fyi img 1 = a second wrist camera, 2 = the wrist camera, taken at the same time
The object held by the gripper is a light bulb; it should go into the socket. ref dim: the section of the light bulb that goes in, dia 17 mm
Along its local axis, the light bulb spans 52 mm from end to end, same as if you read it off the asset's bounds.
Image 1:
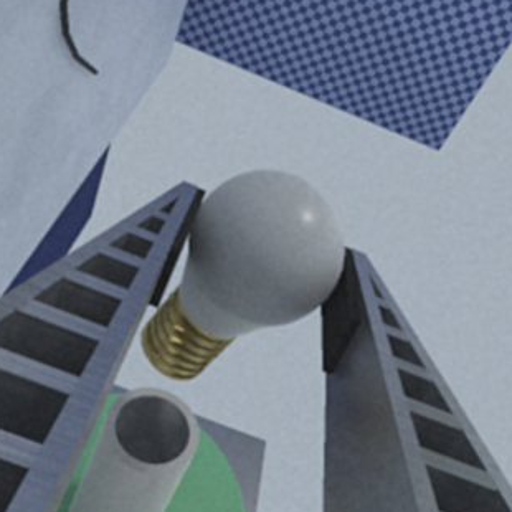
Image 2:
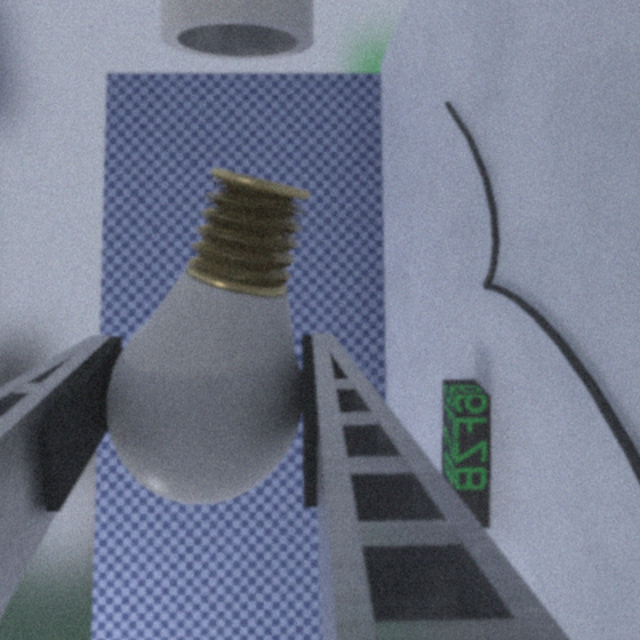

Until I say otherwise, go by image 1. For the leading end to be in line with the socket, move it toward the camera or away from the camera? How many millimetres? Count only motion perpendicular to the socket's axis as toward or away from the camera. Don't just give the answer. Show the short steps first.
Image 1: leading end at (172, 349), socket at (153, 428)
Image 2: leading end at (262, 179), socket at (238, 42)
Let g be the gap along the axis, d the offset away from image 1's camera, and s the offset to the right in image 1
s ≈ -3.4 mm
In image 1 it looks 16.2 mm out along the axis: 0.61 g + 0.8 d + 0.01 s = 16.2
In image 2 it looks 20.9 mm out along the axis: 0.97 g + 0.26 d + 0.01 s = 20.9
Solving: g = 20.3 mm, d = 4.8 mm
So: Toward, 4.8 mm

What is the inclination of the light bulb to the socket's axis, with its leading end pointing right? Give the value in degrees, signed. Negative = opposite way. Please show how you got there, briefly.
Leading end at (172, 349)
50 mm back along its center line: (308, 201)
If it were straight, that would be at (250, 170)
The difference has a component of 65.7 px right
At about 5.29 px/mm, that's 65.7 / 5.29 = 12.4 mm
Its rear end leans asin(12.4 / 50) = 14° that way, so its leading end points left
So: -14

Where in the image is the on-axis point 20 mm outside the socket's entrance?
(178, 372)

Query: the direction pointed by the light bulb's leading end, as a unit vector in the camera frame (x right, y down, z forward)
[-0.58, 0.69, 0.42]

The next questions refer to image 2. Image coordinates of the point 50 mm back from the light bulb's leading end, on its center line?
(188, 474)

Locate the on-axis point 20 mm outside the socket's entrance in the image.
(239, 177)

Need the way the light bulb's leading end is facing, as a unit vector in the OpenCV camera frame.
[0.25, -0.97, -0.04]

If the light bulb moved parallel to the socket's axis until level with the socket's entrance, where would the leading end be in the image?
(261, 51)

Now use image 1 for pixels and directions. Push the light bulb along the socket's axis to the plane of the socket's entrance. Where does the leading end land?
(147, 405)

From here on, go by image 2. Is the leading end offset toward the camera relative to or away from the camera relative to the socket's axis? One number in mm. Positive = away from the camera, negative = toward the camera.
5.0

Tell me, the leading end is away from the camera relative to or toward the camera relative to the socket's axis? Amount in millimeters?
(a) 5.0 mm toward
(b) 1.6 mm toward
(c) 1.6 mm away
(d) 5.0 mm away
d
